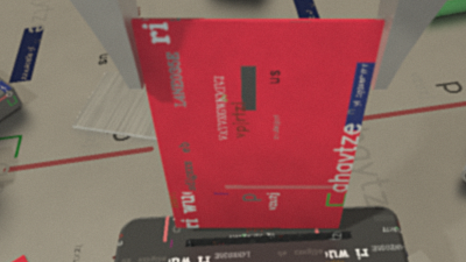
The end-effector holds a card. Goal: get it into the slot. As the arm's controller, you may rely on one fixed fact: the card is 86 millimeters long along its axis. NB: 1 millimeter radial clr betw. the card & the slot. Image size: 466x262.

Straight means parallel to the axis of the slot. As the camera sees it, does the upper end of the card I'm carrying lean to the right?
Yes

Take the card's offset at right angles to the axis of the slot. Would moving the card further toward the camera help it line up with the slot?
Yes

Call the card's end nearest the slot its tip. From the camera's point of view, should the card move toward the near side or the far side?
Toward the near side.

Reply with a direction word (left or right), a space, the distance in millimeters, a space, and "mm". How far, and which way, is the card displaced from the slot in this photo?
left 3 mm

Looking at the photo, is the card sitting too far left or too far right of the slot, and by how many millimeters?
Too far left, 3 mm

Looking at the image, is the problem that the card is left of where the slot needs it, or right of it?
It's left of it.
